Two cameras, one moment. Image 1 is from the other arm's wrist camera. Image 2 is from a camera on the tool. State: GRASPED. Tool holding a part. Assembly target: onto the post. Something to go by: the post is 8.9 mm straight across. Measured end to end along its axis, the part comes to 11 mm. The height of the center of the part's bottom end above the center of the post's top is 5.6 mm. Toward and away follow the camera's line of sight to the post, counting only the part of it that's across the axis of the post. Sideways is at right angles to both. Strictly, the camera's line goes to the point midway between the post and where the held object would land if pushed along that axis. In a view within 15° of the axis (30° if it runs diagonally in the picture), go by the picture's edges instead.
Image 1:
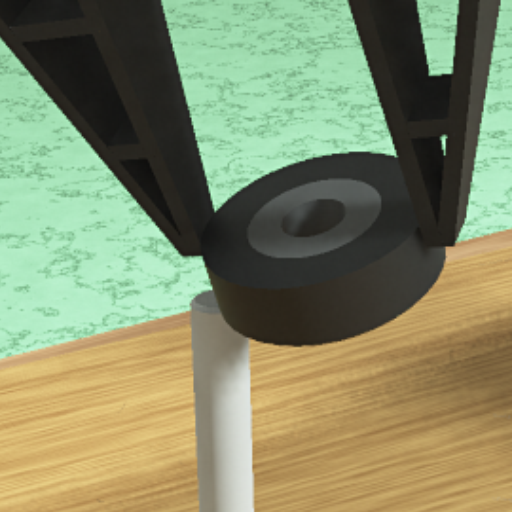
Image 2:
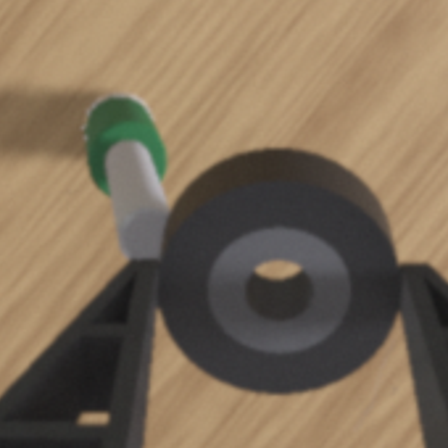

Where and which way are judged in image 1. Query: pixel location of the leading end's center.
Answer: [331, 278]
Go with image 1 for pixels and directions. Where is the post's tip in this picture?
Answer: [218, 298]
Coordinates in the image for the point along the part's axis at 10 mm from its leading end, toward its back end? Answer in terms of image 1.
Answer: [314, 222]
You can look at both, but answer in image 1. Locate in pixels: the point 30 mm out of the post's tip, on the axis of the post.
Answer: [211, 108]
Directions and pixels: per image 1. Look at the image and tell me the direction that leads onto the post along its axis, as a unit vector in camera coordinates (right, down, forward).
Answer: [0.10, 0.89, 0.45]
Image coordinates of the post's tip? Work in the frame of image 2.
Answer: [148, 238]
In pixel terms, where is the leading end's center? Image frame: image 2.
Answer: [276, 249]
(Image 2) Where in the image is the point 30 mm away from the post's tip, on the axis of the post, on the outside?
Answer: [164, 299]
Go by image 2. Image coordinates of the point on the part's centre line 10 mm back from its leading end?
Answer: [278, 287]
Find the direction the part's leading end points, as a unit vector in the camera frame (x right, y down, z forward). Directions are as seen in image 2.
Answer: [0.03, -0.30, 0.95]
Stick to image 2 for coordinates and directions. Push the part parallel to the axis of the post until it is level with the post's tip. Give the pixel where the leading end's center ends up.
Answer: [270, 239]
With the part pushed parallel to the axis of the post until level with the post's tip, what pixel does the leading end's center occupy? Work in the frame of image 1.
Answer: [331, 313]
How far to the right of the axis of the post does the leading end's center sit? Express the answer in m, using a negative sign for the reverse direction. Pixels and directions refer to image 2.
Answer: 0.0163
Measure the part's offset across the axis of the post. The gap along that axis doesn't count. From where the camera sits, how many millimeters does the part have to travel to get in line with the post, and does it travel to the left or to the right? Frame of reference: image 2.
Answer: 16.3 mm, to the left
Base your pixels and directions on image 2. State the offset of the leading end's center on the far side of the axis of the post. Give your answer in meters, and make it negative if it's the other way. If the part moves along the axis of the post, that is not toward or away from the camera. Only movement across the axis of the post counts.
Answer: 0.0084
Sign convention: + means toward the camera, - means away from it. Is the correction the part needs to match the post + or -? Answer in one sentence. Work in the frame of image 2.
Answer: The correction is +.
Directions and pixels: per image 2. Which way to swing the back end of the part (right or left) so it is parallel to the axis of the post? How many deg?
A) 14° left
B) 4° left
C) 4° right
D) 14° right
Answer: D
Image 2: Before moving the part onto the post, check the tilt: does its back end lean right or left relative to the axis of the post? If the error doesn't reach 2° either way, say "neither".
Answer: left
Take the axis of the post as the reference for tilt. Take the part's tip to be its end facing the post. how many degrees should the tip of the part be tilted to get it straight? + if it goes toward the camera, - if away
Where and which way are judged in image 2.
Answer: -11°
